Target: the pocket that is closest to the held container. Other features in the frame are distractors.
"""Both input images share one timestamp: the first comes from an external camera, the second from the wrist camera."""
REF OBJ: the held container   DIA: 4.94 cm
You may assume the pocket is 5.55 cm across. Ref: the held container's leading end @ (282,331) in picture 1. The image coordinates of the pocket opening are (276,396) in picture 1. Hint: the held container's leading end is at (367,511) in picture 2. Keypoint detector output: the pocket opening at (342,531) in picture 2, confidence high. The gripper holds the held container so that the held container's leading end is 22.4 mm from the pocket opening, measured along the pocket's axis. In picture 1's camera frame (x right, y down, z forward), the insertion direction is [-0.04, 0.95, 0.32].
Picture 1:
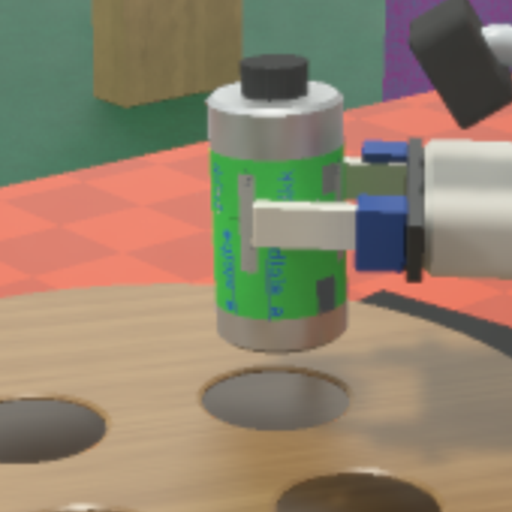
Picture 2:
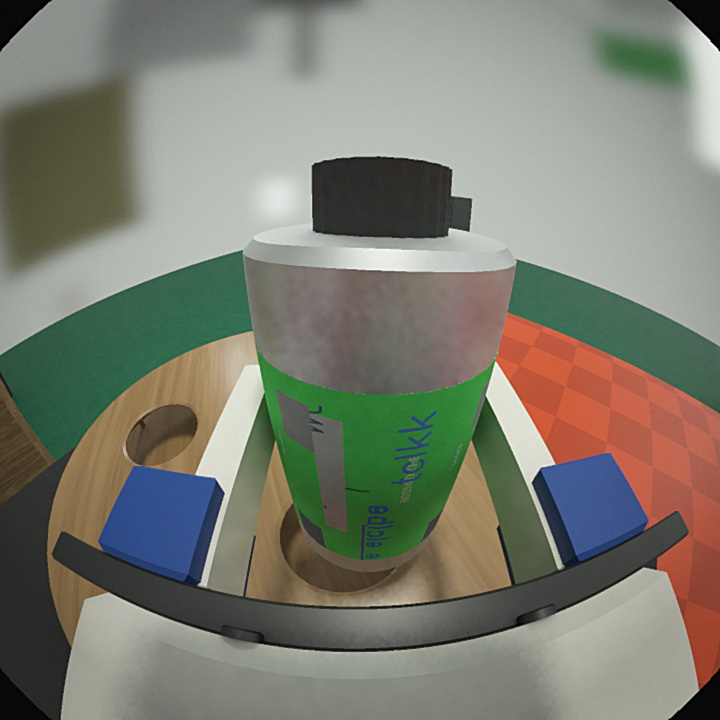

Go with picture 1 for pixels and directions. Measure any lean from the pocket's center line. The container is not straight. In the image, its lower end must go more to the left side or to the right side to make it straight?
left
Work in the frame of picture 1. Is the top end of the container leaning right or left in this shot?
Left.
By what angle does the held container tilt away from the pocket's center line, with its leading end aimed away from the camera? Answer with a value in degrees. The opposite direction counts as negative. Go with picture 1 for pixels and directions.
-1
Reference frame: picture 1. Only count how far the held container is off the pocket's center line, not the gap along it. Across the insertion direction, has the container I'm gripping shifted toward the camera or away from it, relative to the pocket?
It has shifted away from the camera.
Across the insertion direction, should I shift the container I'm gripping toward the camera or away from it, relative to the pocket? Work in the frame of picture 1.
I should shift it toward the camera.
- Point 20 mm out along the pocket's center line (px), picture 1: (276,347)
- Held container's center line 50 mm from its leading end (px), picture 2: (373,409)
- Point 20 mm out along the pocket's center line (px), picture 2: (339,511)
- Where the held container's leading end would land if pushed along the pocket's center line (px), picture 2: (367,534)
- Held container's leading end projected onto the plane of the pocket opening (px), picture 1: (281,385)
